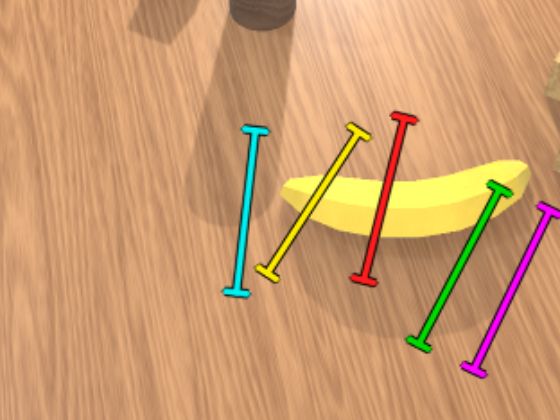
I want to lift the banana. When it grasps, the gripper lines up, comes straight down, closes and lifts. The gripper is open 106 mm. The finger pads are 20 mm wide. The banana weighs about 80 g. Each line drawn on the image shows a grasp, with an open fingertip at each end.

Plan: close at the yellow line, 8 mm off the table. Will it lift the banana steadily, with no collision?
Yes.
